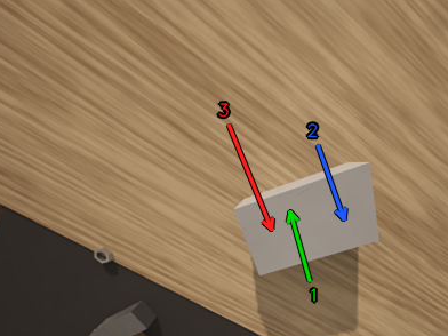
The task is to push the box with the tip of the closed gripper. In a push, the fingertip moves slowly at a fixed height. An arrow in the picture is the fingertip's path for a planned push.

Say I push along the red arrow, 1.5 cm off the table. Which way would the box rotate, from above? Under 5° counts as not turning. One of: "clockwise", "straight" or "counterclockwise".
counterclockwise
